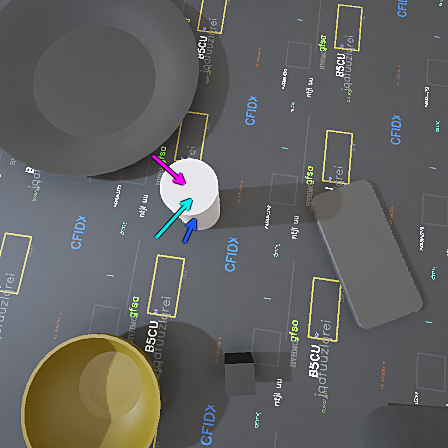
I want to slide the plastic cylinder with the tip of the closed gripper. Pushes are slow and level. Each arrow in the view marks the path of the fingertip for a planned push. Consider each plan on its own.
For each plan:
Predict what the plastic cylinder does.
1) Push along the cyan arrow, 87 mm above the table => It starts to tip over.
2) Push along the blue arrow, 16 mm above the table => It slides along, and stays upright.
